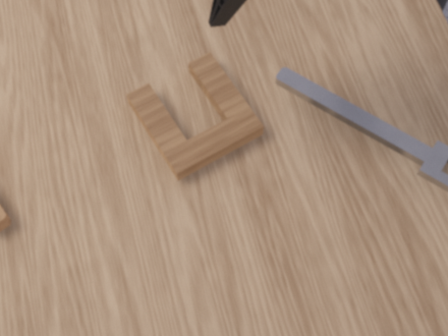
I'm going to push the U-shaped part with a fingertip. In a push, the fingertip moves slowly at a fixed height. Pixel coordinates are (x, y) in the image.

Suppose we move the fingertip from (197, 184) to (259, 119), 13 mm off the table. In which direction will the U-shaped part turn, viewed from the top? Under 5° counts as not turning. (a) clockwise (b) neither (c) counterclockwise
c
